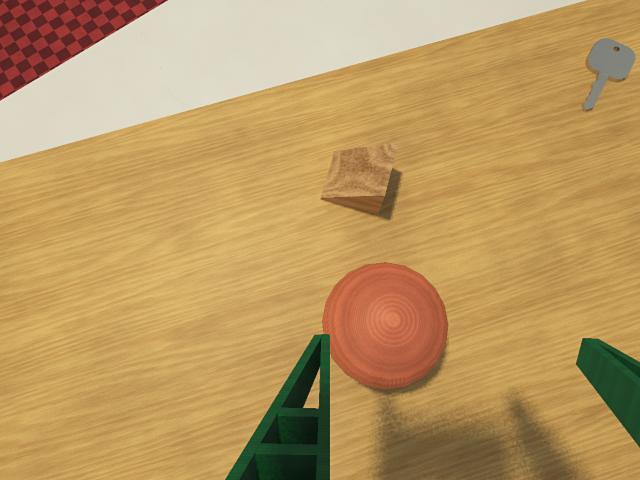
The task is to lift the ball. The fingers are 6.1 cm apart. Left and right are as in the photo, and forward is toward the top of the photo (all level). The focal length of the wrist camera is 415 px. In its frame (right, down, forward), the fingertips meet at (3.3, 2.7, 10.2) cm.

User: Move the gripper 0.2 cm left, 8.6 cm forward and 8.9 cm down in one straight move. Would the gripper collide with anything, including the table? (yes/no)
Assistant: no

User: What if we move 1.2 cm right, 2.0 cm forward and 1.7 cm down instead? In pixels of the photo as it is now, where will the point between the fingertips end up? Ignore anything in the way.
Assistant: (471, 280)
